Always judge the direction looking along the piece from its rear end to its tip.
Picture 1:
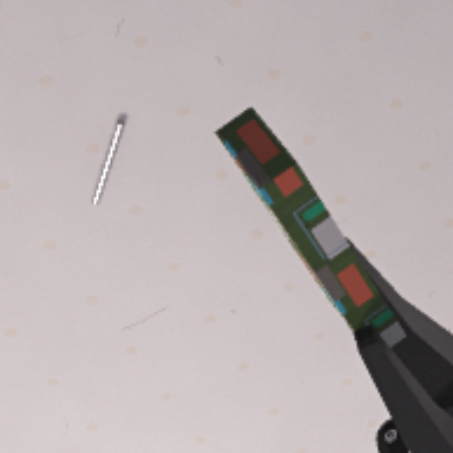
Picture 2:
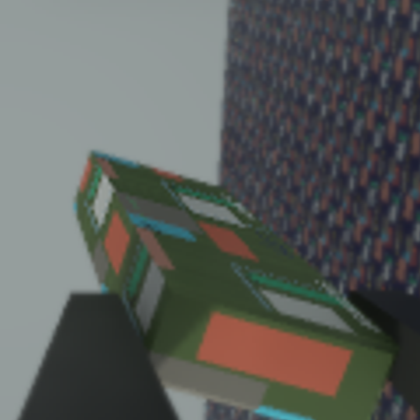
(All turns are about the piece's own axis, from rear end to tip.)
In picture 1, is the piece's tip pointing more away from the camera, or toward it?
Toward
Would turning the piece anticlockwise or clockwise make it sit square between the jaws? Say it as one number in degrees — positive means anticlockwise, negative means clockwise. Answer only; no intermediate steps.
16.7
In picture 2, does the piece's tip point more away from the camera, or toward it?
Away
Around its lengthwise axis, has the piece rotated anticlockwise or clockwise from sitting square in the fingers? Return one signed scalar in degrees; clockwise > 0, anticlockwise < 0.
16.7
